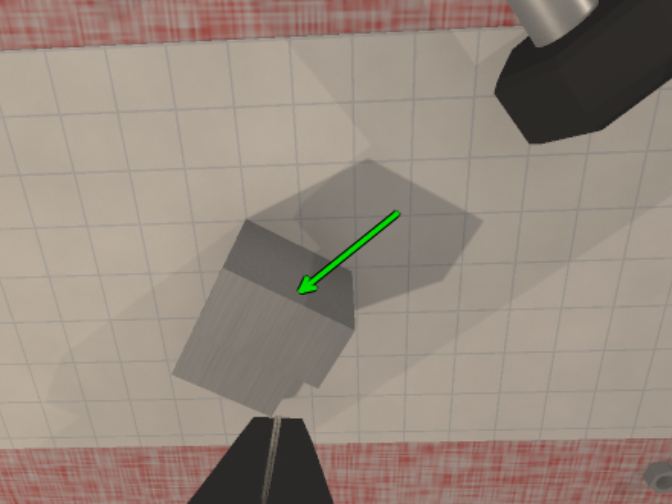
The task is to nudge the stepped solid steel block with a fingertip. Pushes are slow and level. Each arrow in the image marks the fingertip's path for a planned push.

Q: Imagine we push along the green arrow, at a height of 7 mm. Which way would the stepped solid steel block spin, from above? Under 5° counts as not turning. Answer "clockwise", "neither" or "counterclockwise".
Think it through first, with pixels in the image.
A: The push goes from (396, 213) to (301, 290).
In the image, it goes mostly left.
The center of mass is at (269, 314). Projected to the push's height, it's at (272, 299).
The push's line passes below the center of mass.
Pushing left, below the center of mass, turns it clockwise.
Answer: clockwise
